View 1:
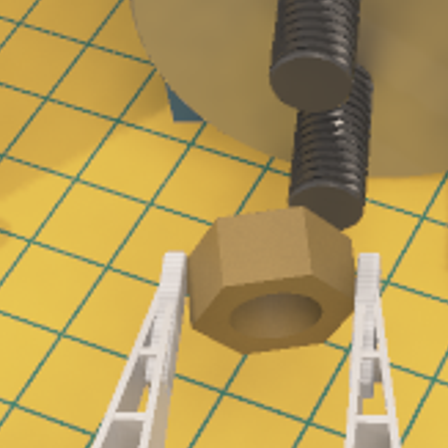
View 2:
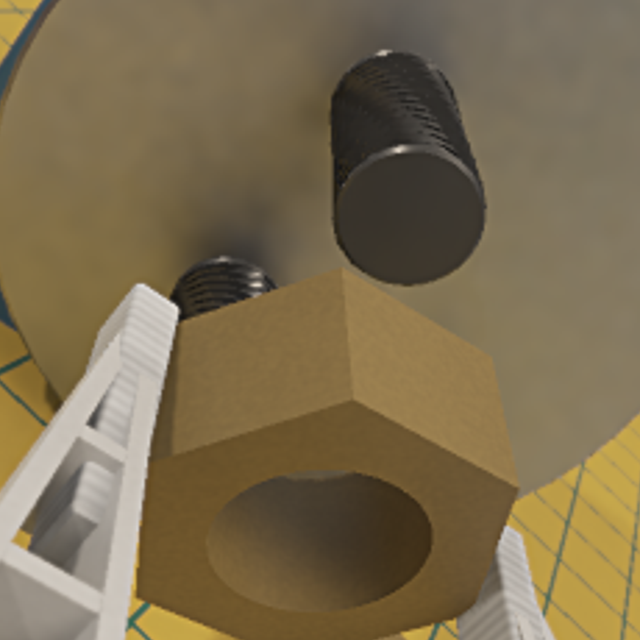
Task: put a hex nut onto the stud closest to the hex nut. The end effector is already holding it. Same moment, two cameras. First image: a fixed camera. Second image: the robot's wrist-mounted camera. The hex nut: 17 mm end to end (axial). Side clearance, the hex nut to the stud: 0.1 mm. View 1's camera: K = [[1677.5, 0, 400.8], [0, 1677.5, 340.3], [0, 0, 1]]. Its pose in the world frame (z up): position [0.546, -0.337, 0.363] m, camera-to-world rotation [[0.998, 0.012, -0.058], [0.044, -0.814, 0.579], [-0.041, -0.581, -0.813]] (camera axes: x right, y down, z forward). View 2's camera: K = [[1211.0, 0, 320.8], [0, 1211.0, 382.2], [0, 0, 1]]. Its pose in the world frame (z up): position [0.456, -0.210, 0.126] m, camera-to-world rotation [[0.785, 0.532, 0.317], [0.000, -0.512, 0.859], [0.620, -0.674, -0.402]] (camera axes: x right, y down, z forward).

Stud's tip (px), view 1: [310, 84]
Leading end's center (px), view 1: [267, 248]
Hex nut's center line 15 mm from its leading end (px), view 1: [274, 308]
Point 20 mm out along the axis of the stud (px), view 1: [304, 150]
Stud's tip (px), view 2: [410, 219]
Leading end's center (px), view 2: [312, 410]
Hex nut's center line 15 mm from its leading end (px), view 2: [319, 528]
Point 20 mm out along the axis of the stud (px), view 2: [421, 290]
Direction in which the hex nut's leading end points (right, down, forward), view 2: [-0.04, -0.69, 0.72]
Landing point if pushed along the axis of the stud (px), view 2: [314, 244]
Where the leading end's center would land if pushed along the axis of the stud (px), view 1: [283, 115]
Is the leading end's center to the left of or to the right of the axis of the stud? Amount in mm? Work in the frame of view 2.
Left, 12.3 mm
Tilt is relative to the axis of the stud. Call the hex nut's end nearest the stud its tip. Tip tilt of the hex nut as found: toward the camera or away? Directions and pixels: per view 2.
As found, the tip is tilted 13° toward the camera.
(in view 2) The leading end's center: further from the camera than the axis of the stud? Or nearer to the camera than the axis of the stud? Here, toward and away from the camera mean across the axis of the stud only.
Further
